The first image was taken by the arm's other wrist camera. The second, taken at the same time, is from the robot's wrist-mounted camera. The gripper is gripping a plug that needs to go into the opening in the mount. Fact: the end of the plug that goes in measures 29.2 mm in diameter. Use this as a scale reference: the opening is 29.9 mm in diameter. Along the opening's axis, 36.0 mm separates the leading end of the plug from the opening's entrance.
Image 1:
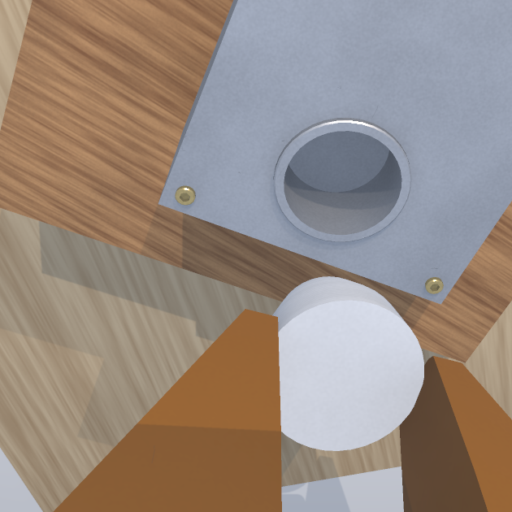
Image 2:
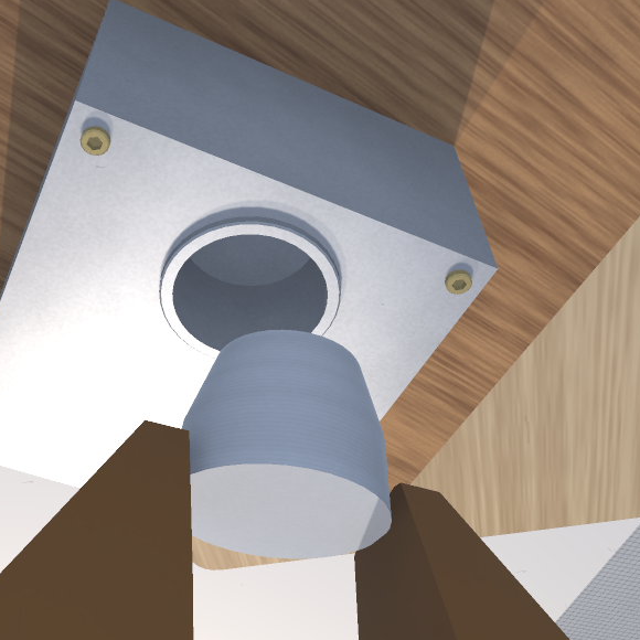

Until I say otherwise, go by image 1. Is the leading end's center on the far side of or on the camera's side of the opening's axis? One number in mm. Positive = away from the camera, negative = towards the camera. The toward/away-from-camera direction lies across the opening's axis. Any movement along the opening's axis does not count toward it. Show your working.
Image 1: leading end at (326, 323), opening at (342, 185)
Image 2: leading end at (288, 371), opening at (250, 298)
Let g be the gap along the axis, d the offset away from image 1's camera, and s the offset to the right in image 1
s ≈ -7.2 mm
In image 1 it looks 29.3 mm out along the axis: 0.48 g + 0.87 d + 0.04 s = 29.3
In image 2 it looks 11.0 mm out along the axis: 0.62 g - 0.78 d + 0.08 s = 11.0
Solving: g = 36.3 mm, d = 14.0 mm
Answer: 14.0
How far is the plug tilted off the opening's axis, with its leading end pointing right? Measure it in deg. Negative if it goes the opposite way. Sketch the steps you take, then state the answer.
Leading end at (326, 323)
20 mm back along its center line: (340, 369)
If it were straight, that would be at (330, 392)
The difference has a component of 12.0 px right
At about 5.25 px/mm, that's 12.0 / 5.25 = 2.3 mm
Its rear end leans asin(2.3 / 20) = 7° that way, so its leading end points left
Answer: -7
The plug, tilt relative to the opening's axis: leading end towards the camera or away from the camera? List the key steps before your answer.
Leading end at (326, 323)
20 mm back along its center line: (340, 369)
If it were straight, that would be at (330, 392)
The difference has a component of 18.9 px towards the camera
At about 3.83 px/mm, that's 18.9 / 3.83 = 4.9 mm
Its rear end leans asin(4.9 / 20) = 14° that way, so its leading end points away from the camera
Answer: Away
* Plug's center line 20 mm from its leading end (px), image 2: (278, 494)
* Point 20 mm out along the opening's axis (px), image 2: (249, 369)
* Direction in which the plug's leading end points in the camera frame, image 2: [0.09, -0.79, 0.61]
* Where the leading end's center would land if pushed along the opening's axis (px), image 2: (281, 236)
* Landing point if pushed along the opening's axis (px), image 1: (319, 234)
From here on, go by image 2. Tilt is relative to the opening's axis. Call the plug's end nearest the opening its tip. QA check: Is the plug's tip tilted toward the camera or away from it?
The tip is tilted 15° toward the camera.
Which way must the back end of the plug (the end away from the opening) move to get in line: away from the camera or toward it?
Toward it
